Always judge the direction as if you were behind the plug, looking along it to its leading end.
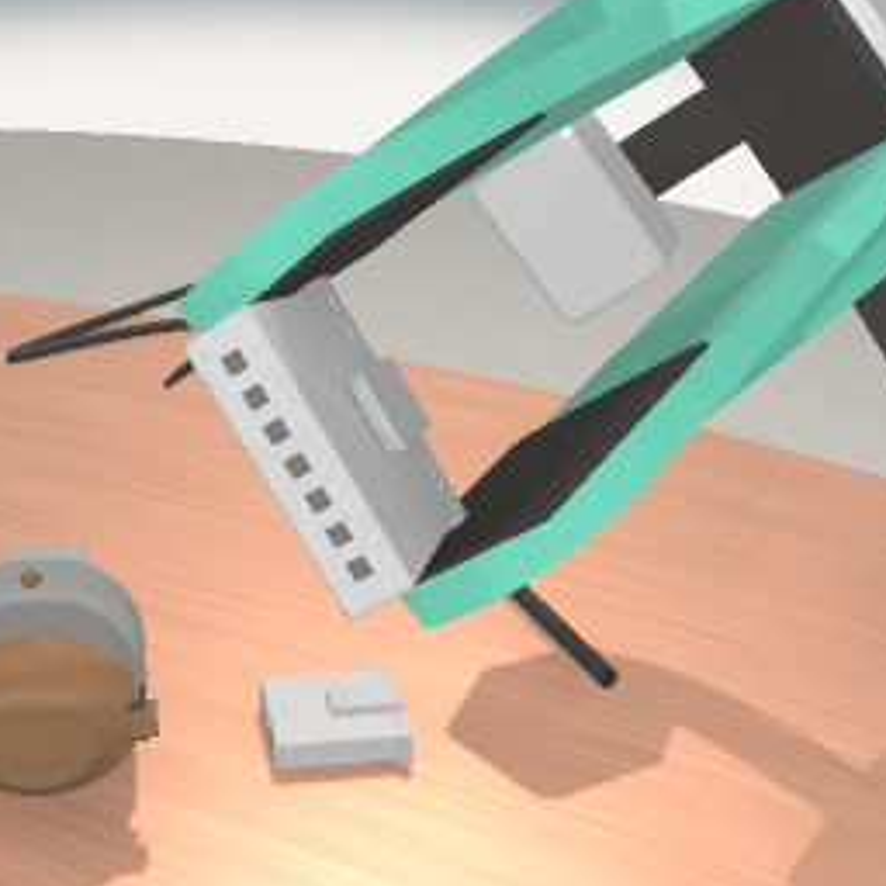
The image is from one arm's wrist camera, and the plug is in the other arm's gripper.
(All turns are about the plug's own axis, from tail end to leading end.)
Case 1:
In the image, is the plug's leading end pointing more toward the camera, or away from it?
toward
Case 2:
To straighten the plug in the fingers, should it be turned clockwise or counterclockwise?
clockwise
